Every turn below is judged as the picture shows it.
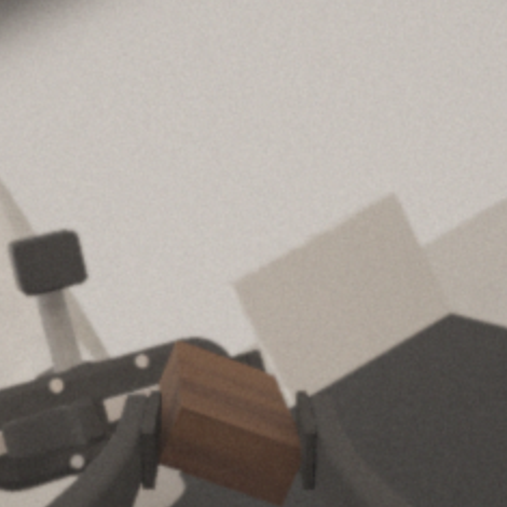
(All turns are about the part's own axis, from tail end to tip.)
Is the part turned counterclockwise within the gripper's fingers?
No
